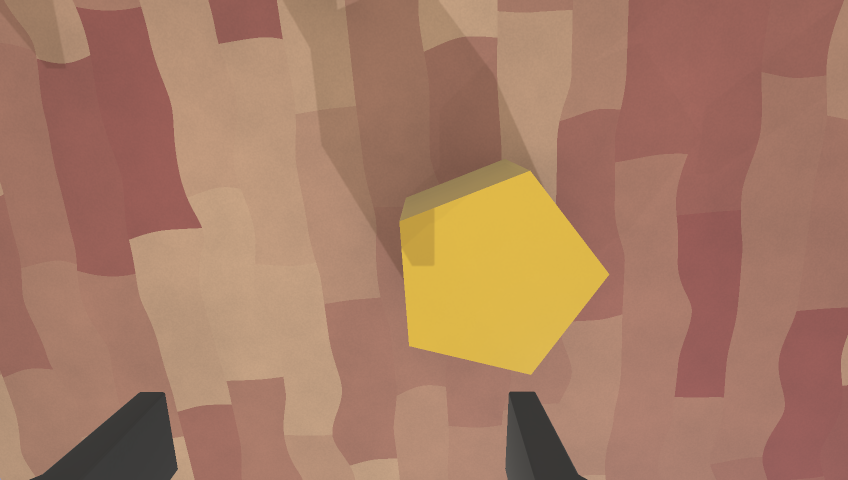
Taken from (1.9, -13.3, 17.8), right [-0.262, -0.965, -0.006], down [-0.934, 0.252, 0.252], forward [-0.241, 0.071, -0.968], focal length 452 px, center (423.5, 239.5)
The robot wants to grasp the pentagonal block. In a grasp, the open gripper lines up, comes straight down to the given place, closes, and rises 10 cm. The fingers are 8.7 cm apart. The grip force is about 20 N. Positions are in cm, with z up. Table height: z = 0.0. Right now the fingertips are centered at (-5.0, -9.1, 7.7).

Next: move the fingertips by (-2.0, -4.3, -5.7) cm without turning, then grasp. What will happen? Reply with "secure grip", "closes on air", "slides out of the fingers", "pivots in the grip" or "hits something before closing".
slides out of the fingers

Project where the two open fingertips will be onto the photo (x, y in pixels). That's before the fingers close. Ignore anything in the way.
(375, 352) and (601, 352)

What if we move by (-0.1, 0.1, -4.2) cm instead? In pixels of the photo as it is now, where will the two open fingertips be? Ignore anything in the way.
(235, 357) and (483, 356)

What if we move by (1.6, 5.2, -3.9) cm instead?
(76, 352) and (329, 351)

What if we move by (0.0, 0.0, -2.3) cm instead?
(212, 383) and (494, 382)

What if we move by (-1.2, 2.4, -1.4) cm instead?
(139, 452) and (430, 452)

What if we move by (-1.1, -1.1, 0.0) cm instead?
(227, 458) and (557, 458)

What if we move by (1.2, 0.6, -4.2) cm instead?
(209, 327) and (462, 326)

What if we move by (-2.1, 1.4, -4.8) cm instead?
(229, 403) and (461, 403)
